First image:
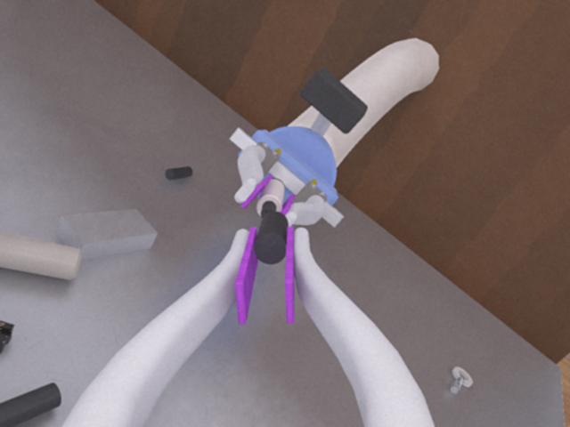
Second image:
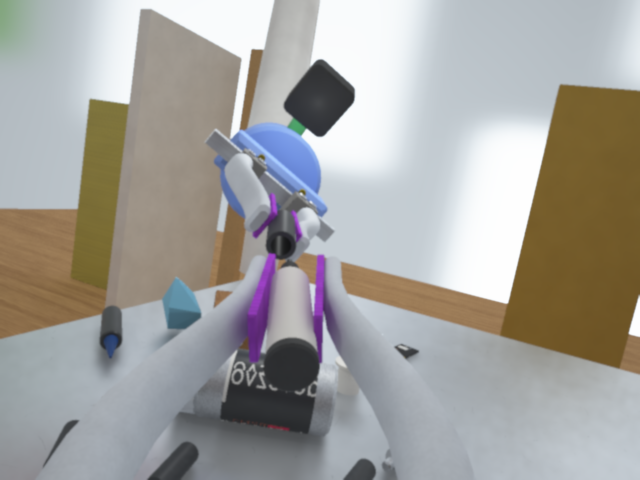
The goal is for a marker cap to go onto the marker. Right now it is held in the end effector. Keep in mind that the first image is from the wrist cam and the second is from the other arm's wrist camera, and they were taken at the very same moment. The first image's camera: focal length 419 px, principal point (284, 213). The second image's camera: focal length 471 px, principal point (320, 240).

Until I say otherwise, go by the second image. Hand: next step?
Move the marker cap 3.0 mm to the right and 2.6 mm further from the camera. Then push it straight on.
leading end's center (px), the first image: (274, 224)
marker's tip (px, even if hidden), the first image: (266, 218)
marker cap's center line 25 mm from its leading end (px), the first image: (271, 244)
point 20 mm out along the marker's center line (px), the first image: (262, 232)
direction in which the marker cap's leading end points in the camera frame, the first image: [0.03, -0.26, 0.97]
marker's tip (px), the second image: (289, 261)
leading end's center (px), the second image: (281, 245)
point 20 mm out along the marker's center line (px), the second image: (289, 242)
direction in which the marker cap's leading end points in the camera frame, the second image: [0.07, 0.32, -0.94]
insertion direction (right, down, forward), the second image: [0.07, 0.32, -0.94]
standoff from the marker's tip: 9.2 mm
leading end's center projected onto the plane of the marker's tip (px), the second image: (280, 254)
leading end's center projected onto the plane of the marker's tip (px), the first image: (275, 218)
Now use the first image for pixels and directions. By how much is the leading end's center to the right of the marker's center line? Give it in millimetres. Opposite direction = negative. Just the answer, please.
3.9
